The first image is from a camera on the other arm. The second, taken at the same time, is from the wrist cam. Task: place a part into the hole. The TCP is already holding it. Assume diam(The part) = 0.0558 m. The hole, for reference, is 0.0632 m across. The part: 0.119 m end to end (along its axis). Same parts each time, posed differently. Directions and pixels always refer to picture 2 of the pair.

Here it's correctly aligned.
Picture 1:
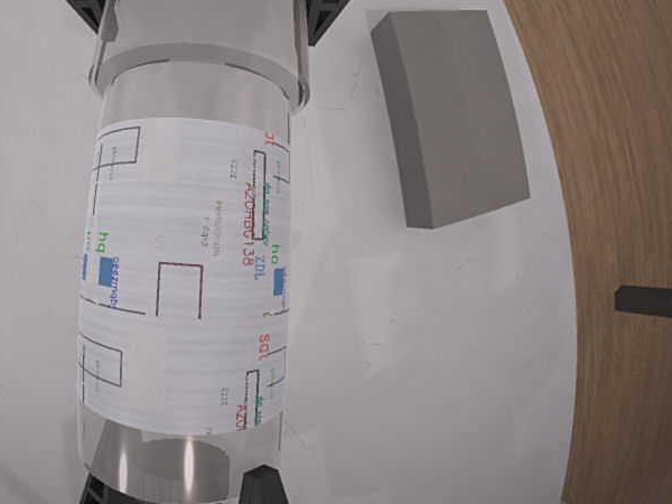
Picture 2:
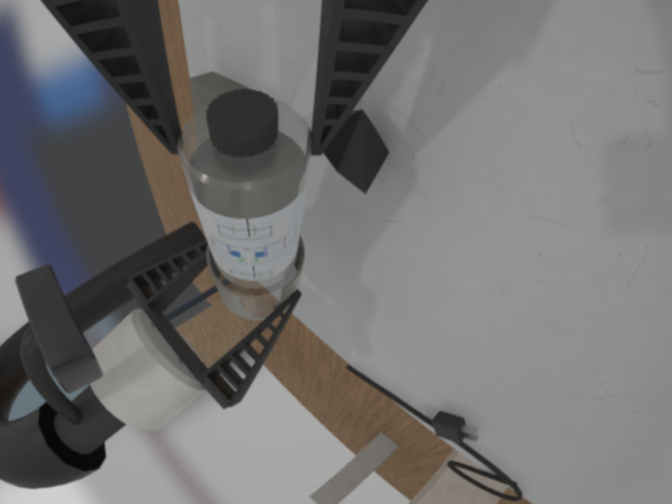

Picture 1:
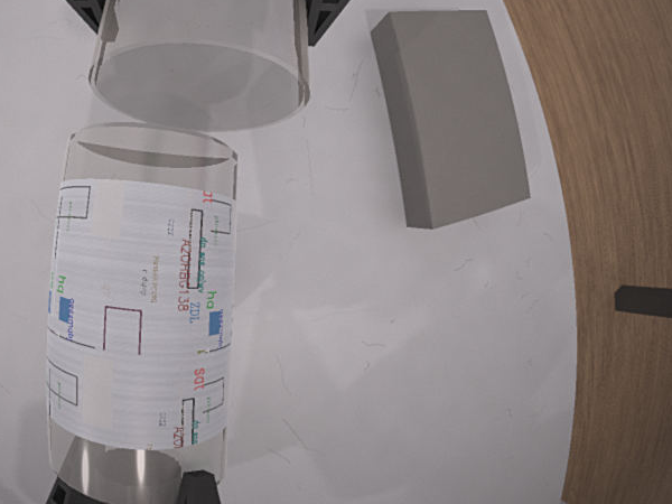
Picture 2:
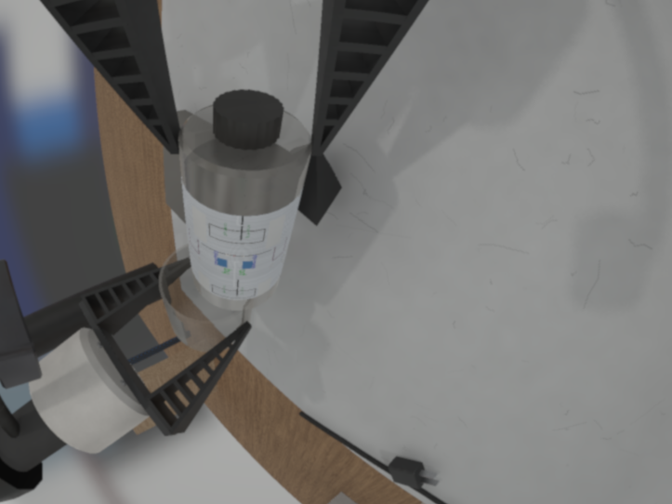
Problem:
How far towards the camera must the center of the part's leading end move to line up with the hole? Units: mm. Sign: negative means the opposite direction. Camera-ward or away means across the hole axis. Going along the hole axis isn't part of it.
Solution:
-4
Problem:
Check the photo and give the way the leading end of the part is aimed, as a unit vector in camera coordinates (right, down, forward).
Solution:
[-0.11, 0.71, 0.70]

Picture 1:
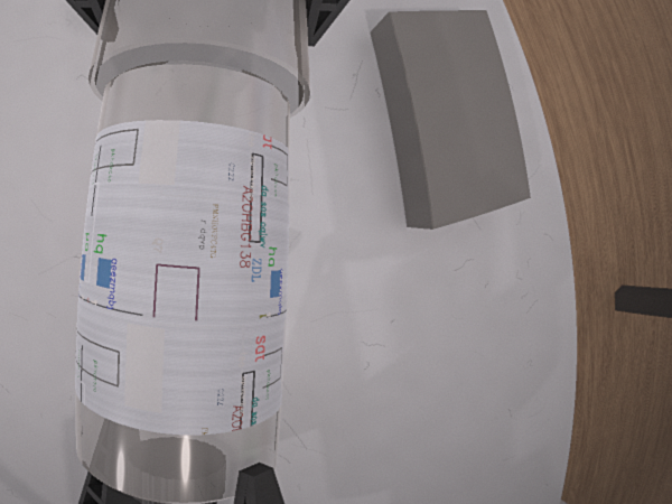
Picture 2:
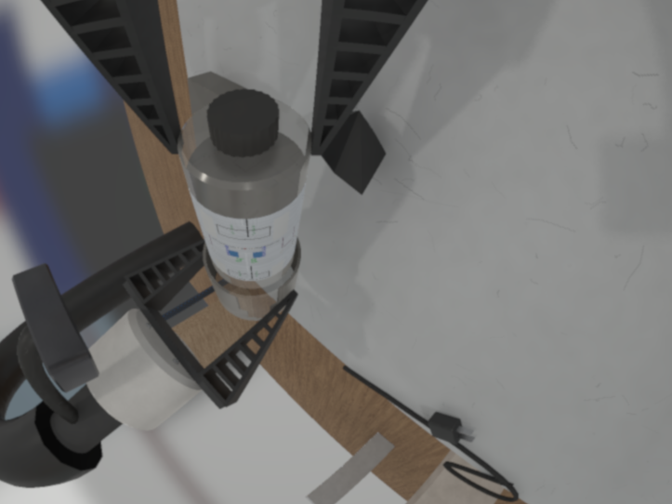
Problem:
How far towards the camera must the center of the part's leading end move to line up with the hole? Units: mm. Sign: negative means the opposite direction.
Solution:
0
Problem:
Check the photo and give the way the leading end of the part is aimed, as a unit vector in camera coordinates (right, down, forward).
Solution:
[-0.01, 0.58, 0.82]

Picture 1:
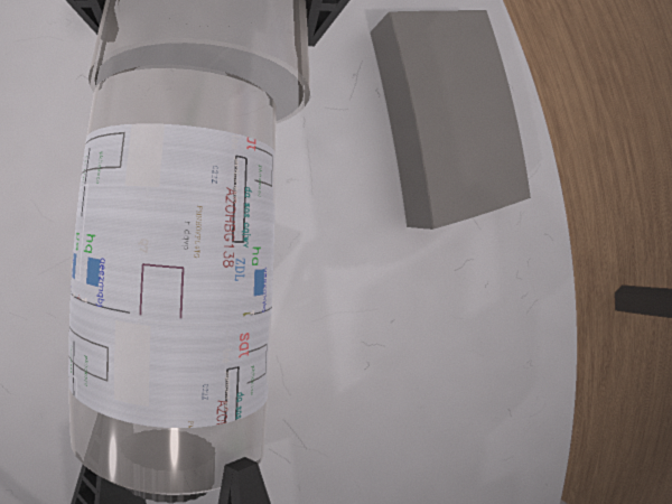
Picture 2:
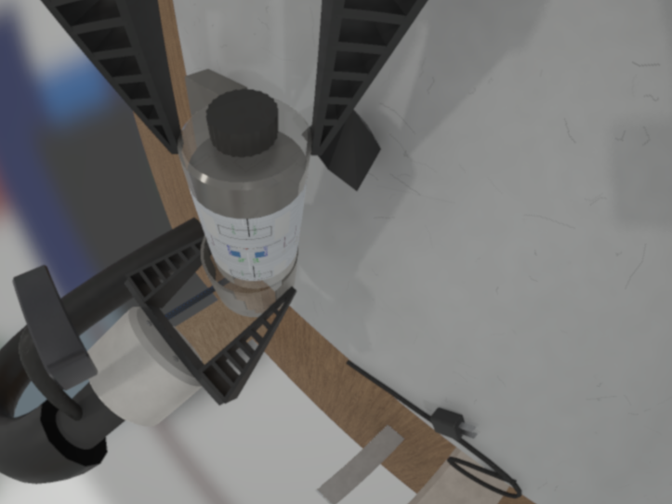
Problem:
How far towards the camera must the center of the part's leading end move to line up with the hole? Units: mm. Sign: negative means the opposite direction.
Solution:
-3
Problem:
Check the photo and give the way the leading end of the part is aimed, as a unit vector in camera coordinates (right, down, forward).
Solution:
[0.01, 0.58, 0.82]

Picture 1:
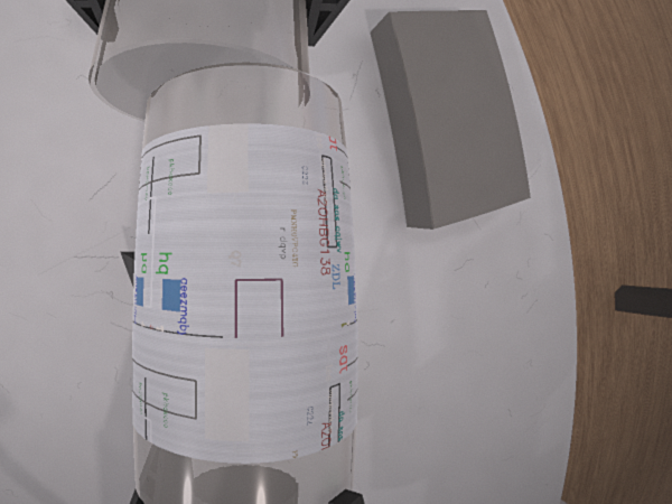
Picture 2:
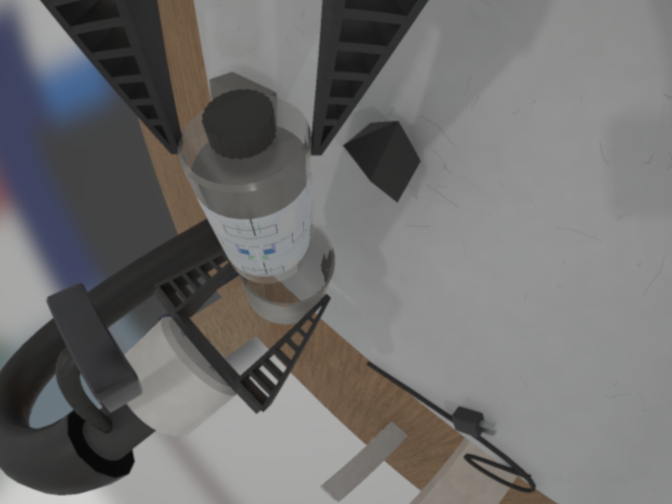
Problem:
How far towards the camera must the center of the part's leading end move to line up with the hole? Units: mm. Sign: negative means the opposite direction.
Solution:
8
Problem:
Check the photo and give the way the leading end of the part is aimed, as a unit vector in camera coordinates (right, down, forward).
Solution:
[0.09, 0.54, 0.83]
